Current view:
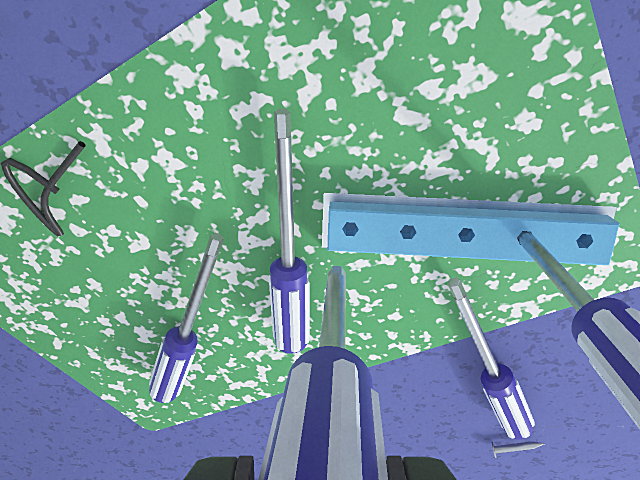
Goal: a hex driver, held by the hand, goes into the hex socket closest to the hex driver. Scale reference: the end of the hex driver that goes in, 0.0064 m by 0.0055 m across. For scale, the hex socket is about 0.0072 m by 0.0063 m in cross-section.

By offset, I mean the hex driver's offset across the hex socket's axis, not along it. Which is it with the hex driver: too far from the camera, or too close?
Too far from the camera, 2 mm.
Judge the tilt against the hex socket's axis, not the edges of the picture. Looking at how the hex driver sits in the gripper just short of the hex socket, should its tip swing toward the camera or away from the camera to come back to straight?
Its tip should swing 7° toward the camera.
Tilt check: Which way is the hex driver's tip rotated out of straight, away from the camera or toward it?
The tip is rotated 7° away from the camera.
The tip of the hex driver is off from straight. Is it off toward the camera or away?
away
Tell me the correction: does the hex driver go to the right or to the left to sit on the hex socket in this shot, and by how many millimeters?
To the right, 5 millimeters
